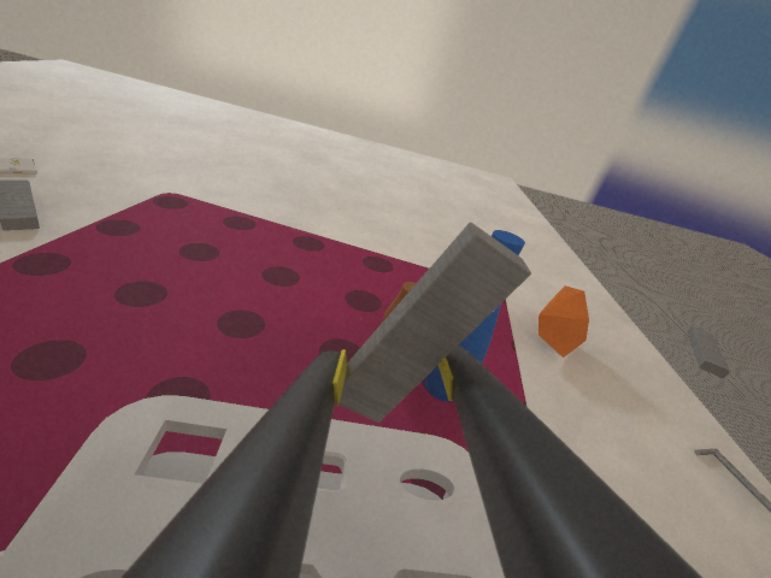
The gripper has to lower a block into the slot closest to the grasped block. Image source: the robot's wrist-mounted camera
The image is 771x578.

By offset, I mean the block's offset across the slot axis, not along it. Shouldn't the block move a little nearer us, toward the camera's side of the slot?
Yes
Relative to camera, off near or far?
Far
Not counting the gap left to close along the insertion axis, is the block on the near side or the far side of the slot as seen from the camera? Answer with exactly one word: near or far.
far
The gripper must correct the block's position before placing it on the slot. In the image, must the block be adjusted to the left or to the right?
To the left
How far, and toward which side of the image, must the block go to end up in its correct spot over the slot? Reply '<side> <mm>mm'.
left 7.4mm
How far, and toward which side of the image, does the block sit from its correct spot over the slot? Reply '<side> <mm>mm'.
right 7.4mm
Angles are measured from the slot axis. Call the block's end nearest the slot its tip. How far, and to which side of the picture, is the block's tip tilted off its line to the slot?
21° to the left
